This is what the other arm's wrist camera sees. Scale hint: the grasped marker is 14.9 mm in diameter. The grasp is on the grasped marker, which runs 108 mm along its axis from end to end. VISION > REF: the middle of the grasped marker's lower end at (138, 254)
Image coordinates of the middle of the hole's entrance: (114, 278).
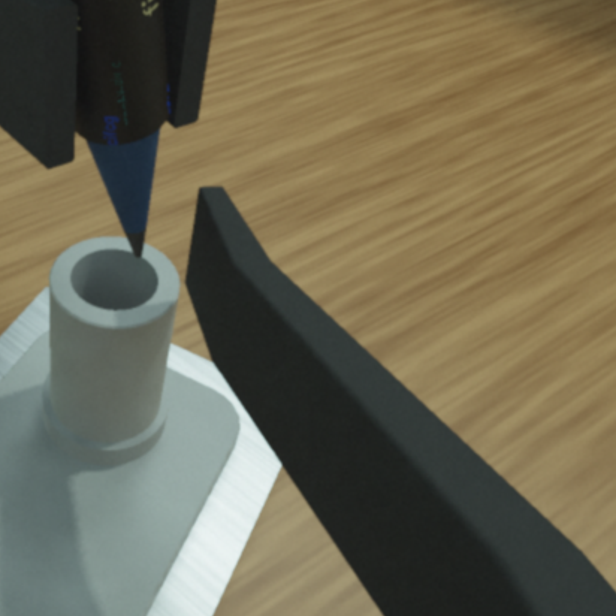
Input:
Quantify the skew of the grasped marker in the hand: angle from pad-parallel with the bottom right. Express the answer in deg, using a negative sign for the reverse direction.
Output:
11
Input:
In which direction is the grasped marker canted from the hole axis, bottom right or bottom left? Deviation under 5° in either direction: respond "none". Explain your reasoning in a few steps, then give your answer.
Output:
Bottom at (138, 254)
30 mm back along its center line: (120, 121)
If it were straight, that would be at (153, 110)
The difference has a component of 31.7 px left
At about 6.61 px/mm, that's 31.7 / 6.61 = 4.8 mm
Its upper end leans asin(4.8 / 30) = 9° that way, so its bottom points right
Answer: right
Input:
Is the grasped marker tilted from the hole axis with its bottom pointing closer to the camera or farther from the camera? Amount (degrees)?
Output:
farther, 6°
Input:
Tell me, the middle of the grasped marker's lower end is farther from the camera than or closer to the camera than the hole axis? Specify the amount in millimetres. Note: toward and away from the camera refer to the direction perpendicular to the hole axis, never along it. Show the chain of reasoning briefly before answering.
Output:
Bottom at (138, 254), hole at (114, 278)
Gap along the axis ≈ 16.3 mm
Pushed straight in, it lands at (131, 315)
Its miss has a component of 35.4 px closer to the camera
Scale that way ≈ 3.53 px/mm
Offset = 35.4 / 3.53 = 10.0 mm
Answer: closer, 10.0 mm
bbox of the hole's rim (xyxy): [70, 248, 158, 310]
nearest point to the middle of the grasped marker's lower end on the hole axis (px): (118, 217)
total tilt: 11°
